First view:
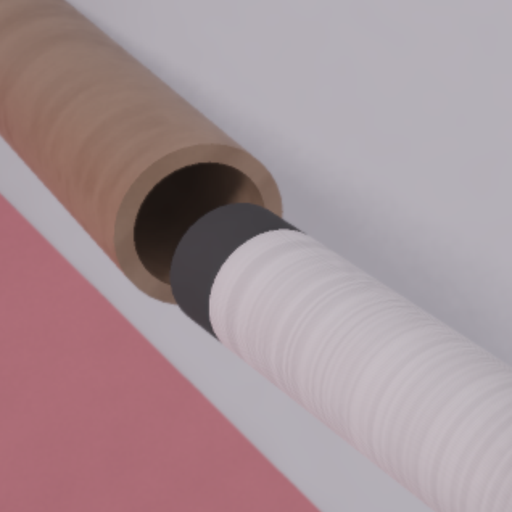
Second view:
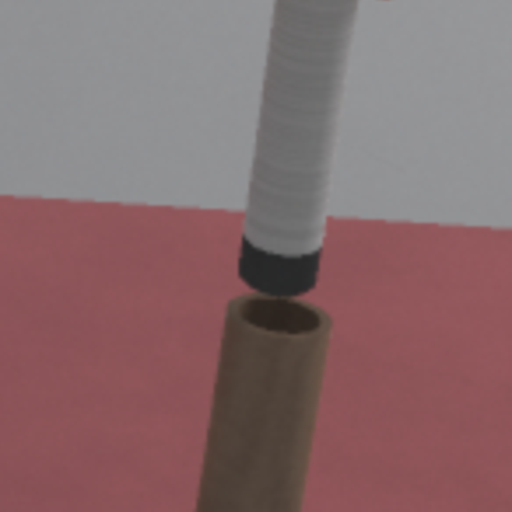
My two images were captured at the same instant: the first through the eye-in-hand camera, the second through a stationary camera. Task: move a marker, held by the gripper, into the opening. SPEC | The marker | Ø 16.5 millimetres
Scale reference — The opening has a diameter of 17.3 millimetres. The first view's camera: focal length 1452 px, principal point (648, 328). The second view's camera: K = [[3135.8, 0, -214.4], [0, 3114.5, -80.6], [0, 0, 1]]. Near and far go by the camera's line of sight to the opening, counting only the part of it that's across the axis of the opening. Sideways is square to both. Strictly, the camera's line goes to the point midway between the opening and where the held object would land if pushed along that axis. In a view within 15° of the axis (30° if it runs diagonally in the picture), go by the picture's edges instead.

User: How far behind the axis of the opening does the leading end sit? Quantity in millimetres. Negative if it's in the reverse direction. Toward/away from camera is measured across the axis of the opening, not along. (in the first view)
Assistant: 2

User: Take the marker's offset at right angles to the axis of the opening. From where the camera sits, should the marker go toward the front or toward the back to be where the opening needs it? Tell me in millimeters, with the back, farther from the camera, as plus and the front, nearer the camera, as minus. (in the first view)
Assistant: -2 mm

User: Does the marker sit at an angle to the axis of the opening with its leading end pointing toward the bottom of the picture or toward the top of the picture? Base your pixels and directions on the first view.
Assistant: Down

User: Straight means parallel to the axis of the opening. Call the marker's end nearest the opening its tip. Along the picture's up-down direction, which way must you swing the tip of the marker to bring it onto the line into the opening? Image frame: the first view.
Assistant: Upward

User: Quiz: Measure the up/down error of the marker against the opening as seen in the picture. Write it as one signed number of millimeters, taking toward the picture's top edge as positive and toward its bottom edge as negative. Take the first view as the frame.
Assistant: -1 mm
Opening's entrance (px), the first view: (201, 226)
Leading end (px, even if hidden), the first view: (228, 262)
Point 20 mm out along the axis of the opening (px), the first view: (268, 290)
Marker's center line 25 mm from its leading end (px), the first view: (338, 341)
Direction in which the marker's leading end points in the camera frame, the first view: [-0.68, -0.39, 0.62]
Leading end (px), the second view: (276, 279)
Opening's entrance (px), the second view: (279, 315)
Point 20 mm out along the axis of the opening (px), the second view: (293, 228)
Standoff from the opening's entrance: 8 mm
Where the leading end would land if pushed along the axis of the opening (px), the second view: (271, 313)
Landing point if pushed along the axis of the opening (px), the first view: (203, 238)

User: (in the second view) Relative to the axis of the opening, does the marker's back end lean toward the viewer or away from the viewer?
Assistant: Toward

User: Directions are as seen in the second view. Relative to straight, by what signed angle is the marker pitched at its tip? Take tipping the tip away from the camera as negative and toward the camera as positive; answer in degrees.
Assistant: -6°
